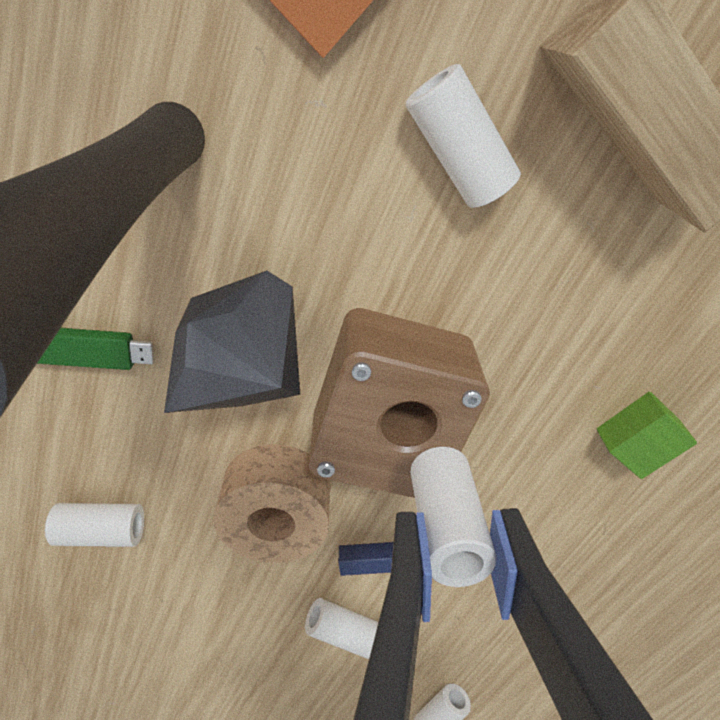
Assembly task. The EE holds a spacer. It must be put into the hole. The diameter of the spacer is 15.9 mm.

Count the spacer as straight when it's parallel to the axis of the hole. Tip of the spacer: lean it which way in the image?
Right
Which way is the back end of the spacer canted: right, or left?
It's canted right.
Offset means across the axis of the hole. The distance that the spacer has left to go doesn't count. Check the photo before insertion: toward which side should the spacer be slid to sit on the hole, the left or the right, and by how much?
The left, 7 mm
